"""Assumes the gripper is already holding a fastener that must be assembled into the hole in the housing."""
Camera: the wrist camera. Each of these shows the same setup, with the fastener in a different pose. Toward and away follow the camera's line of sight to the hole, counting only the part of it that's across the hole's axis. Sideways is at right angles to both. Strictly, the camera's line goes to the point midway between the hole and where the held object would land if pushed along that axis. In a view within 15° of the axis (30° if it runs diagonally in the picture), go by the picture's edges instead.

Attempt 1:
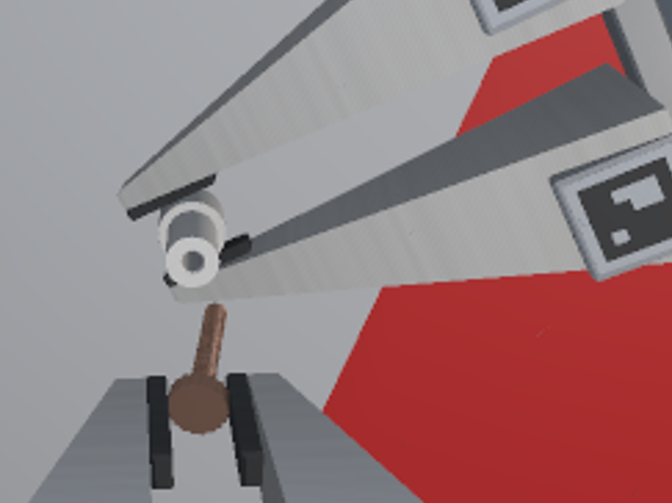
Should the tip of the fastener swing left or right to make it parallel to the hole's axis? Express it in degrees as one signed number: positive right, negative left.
-7

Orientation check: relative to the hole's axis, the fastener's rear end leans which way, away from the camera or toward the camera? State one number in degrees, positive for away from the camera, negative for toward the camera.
9

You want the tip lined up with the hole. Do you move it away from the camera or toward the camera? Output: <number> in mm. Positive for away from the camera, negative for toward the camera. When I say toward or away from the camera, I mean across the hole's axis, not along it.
1
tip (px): [216, 311]
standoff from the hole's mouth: 24 mm

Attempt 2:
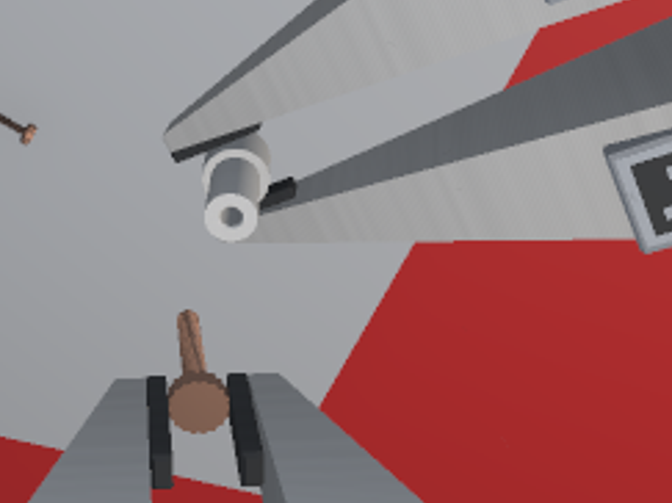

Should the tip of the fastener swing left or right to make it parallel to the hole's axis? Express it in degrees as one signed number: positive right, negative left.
8

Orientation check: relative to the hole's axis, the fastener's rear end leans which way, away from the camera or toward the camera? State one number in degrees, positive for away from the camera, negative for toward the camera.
-5

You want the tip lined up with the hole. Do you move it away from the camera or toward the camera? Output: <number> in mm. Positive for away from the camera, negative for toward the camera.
-2
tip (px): [187, 319]
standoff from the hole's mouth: 29 mm

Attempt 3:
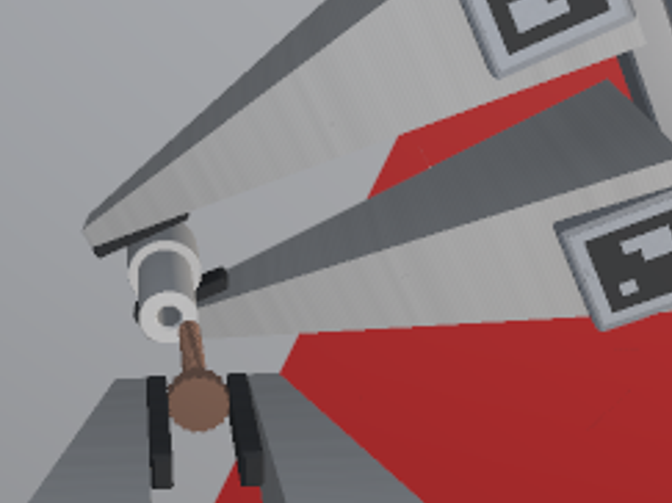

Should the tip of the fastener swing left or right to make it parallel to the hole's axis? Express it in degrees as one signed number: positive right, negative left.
0

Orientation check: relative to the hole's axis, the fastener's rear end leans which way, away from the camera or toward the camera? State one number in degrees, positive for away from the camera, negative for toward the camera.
-5

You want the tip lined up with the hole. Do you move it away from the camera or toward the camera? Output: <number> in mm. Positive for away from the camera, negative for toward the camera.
2
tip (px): [189, 329]
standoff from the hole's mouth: 8 mm

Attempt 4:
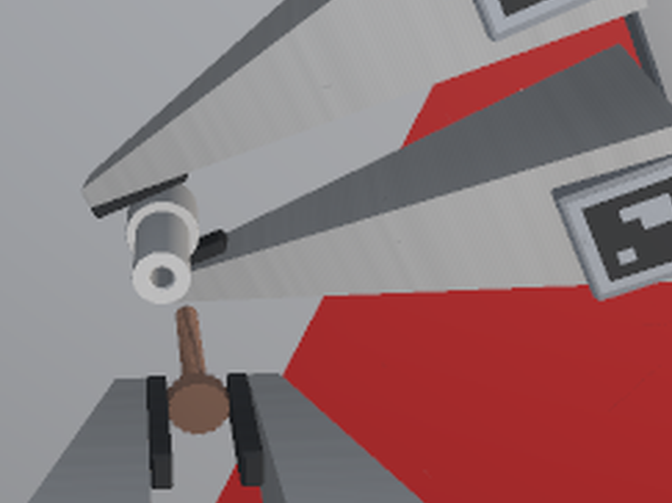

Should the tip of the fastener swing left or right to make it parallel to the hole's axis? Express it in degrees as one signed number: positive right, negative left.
3

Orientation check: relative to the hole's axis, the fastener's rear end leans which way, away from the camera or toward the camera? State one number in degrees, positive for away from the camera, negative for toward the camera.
0

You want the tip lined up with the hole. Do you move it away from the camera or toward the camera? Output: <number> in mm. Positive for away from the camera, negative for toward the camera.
0
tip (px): [186, 314]
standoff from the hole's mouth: 11 mm

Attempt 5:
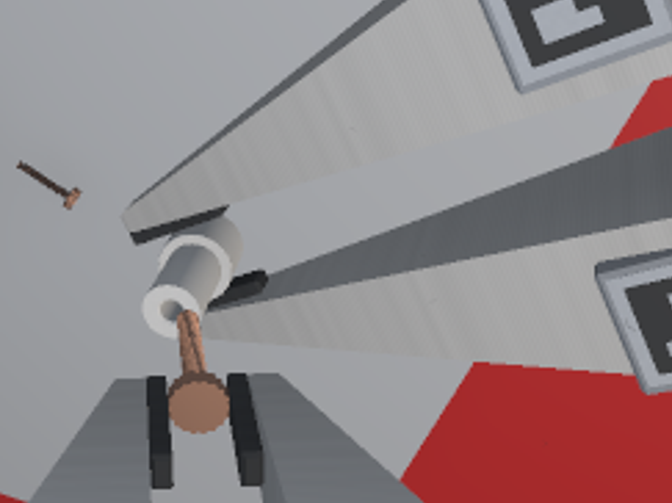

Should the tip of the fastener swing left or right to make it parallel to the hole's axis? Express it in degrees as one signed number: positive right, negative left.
15

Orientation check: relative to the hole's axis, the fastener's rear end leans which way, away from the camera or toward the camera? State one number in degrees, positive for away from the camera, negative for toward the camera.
-7

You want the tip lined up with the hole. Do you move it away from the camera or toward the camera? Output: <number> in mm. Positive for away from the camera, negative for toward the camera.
3
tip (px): [187, 319]
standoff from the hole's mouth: 5 mm

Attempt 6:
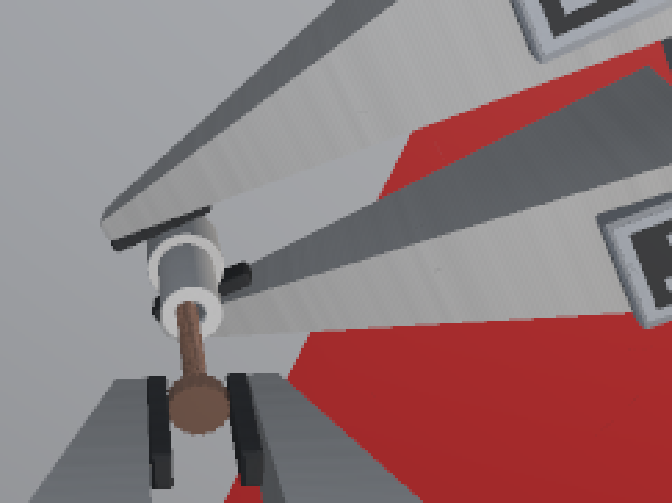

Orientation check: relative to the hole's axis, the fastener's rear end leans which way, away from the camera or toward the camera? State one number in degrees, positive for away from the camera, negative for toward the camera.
5

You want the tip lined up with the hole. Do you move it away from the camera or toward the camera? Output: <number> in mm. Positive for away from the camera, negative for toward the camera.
2
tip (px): [186, 310]
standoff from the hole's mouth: 3 mm

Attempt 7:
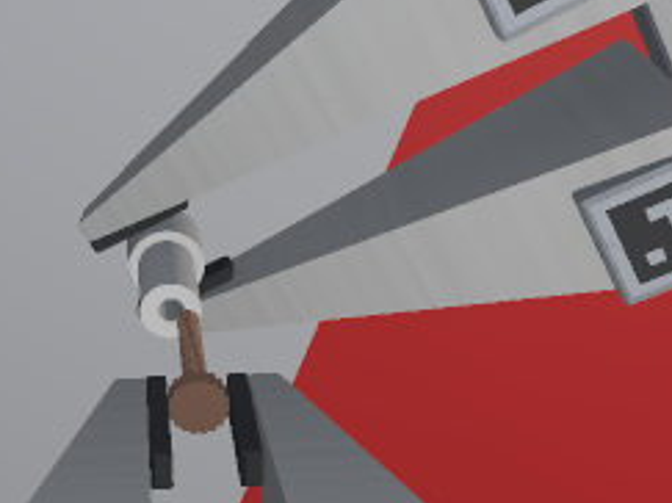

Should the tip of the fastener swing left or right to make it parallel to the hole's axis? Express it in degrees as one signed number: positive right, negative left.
0

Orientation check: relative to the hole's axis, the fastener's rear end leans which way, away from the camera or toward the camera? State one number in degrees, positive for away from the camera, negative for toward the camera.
0
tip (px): [187, 319]
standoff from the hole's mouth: 3 mm

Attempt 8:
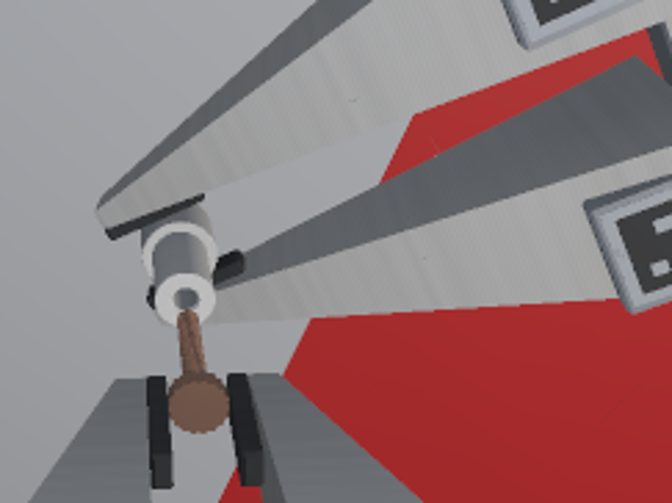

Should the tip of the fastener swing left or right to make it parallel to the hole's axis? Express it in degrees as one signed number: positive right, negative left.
0

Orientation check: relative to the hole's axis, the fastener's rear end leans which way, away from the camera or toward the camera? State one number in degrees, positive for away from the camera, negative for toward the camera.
0

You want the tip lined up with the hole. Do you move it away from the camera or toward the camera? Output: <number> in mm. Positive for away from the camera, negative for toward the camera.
0
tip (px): [187, 319]
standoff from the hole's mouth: 6 mm
